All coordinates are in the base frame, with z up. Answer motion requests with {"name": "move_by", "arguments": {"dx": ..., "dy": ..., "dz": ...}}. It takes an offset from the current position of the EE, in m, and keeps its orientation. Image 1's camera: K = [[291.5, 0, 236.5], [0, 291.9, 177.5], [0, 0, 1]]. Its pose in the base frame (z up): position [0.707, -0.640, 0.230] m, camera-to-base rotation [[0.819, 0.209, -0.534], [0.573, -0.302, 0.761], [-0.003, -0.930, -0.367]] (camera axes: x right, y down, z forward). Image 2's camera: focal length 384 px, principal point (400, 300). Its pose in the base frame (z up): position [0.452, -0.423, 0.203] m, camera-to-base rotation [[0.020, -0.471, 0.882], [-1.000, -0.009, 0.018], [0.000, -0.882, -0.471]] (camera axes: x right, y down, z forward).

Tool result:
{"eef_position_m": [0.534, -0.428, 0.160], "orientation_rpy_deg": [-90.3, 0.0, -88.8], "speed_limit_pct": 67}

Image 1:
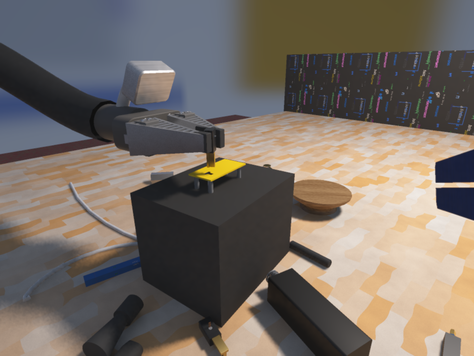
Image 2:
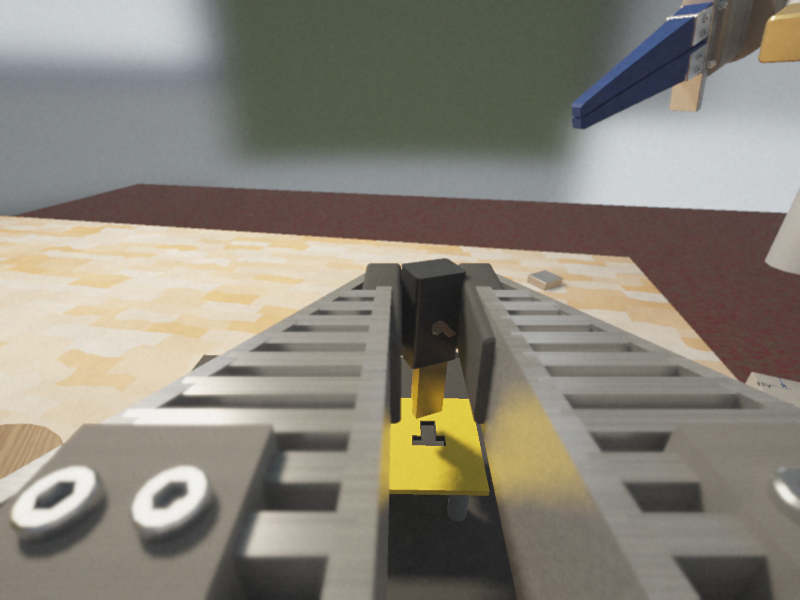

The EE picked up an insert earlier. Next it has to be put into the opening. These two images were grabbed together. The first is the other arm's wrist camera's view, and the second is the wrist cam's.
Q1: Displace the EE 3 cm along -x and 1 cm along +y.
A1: {"name": "move_by", "arguments": {"dx": -0.030, "dy": 0.010, "dz": 0.000}}
